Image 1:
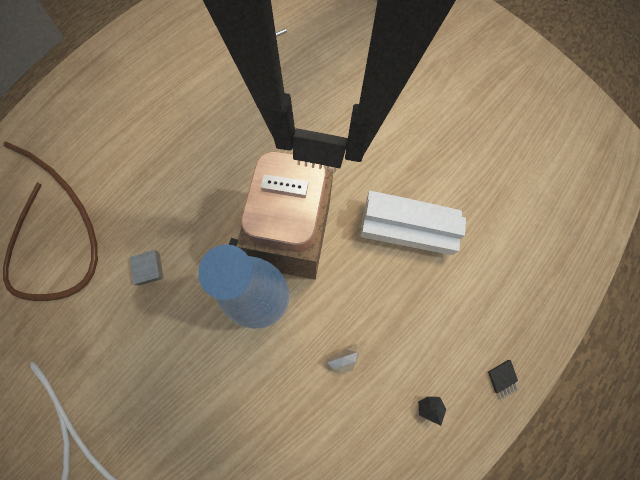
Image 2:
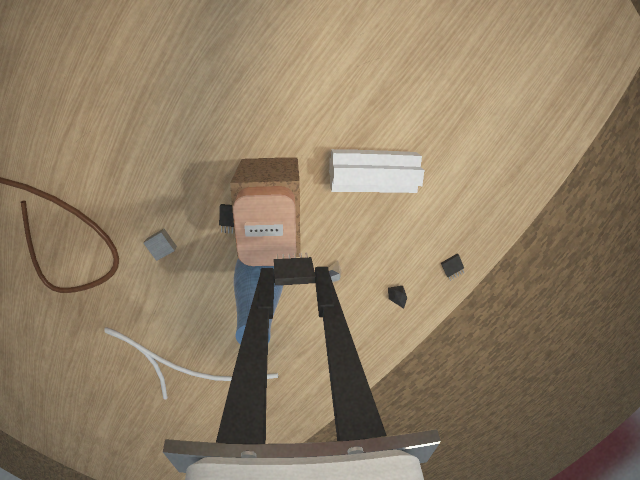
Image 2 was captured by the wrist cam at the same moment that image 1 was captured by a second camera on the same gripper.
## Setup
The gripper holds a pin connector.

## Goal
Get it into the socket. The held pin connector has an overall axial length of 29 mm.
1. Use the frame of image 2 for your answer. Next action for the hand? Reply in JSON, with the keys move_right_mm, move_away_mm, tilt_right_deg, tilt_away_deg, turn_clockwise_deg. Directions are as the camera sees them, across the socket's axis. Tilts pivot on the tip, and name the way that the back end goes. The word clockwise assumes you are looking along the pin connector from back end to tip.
{"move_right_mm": -18.6, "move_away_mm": 0.2, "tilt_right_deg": -3, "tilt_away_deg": 0, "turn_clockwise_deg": 0}
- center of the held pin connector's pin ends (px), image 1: (316, 167)
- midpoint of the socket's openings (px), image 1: (284, 184)
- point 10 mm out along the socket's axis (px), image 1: (282, 176)
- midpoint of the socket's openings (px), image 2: (263, 230)
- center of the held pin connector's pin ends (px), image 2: (291, 254)
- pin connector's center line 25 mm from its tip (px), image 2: (294, 277)
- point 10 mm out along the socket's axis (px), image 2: (262, 237)
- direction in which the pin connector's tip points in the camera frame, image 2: [-0.13, -0.47, 0.87]
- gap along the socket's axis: 30.2 mm
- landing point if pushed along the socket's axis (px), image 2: (291, 231)
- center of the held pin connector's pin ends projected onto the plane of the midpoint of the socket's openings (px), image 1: (316, 192)
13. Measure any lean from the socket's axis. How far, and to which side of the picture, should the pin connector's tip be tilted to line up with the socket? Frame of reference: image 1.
3° to the right
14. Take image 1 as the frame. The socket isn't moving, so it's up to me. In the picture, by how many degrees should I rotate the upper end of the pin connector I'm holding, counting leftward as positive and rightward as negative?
3°
